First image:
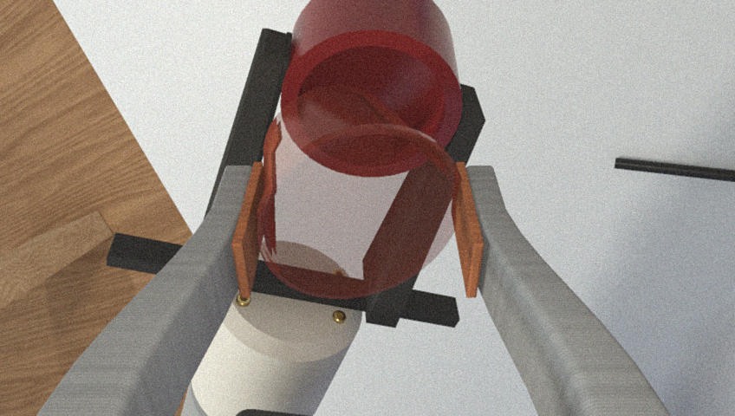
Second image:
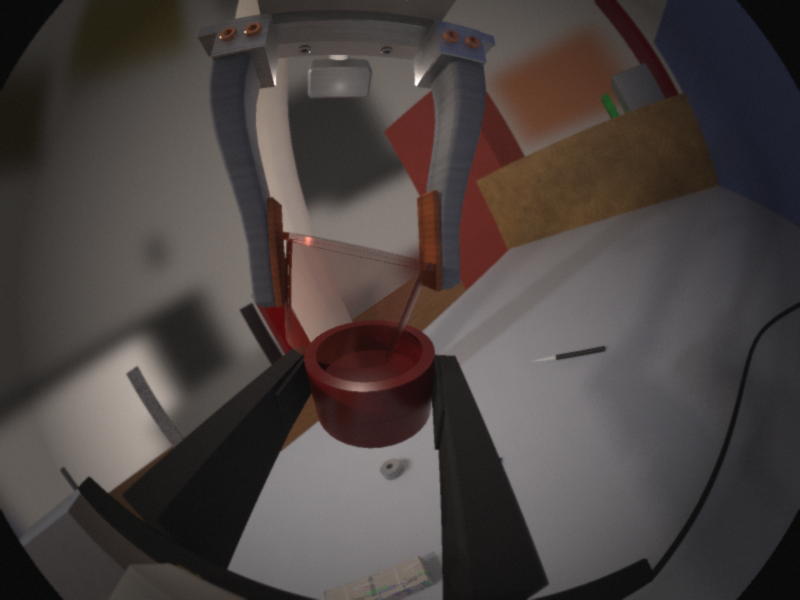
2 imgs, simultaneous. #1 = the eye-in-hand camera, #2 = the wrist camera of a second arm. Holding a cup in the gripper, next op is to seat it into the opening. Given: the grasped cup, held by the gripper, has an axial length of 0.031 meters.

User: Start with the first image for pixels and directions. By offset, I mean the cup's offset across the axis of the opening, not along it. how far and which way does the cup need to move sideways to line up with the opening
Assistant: 9.8 mm right
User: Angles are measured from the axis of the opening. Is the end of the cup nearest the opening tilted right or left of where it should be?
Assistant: left
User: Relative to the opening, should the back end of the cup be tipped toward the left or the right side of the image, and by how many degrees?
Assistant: Toward the left side, 16 degrees
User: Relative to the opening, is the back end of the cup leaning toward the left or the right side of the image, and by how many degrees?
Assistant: Toward the right side, 16 degrees
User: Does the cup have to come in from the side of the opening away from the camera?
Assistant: Yes
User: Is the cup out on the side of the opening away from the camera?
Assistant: Yes
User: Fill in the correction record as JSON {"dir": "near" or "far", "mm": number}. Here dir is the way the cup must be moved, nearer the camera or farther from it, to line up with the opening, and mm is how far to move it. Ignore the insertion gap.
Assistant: {"dir": "near", "mm": 6.5}
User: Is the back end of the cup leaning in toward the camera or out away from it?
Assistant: toward
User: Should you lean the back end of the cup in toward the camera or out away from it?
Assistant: away
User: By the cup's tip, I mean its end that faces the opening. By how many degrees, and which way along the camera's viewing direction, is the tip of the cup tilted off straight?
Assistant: 9° away from the camera
